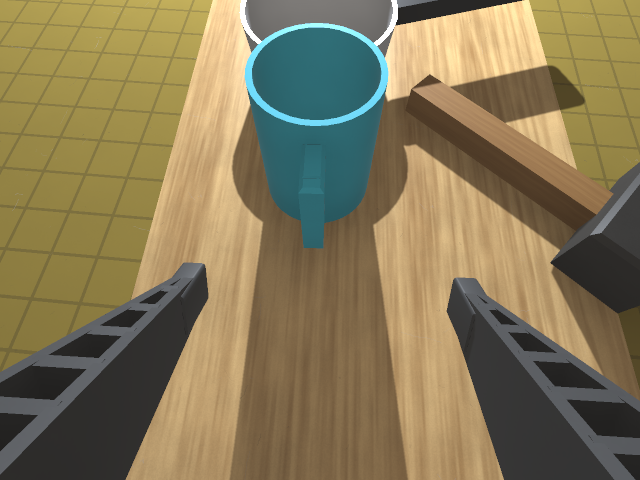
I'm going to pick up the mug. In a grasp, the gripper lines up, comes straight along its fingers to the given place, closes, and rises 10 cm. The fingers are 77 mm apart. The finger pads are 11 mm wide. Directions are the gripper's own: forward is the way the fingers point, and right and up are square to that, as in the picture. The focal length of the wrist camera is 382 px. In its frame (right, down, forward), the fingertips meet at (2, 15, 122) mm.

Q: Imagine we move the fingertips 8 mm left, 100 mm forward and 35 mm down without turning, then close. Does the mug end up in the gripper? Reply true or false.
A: true

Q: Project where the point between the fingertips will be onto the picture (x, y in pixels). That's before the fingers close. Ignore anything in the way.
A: (315, 248)

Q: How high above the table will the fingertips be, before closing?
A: 24 mm

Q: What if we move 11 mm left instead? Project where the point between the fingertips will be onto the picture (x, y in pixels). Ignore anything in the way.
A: (292, 286)

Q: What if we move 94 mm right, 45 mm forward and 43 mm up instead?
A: (589, 138)
